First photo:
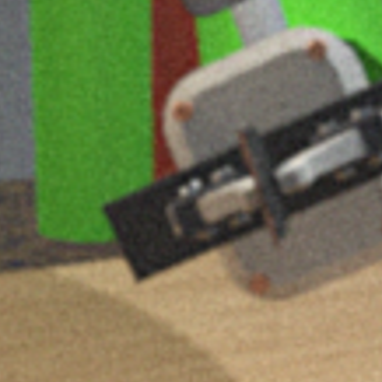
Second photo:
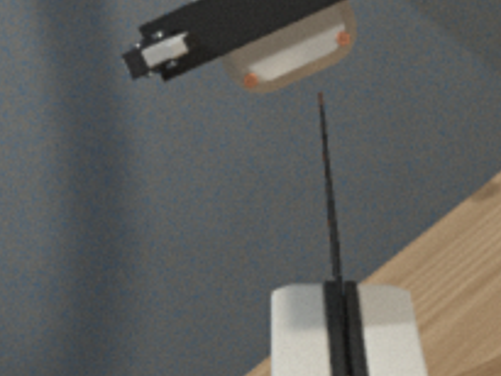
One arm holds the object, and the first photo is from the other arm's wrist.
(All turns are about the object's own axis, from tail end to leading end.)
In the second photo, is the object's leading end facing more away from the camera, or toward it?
away
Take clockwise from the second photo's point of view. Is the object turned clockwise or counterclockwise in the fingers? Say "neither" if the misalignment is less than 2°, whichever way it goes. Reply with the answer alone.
counterclockwise
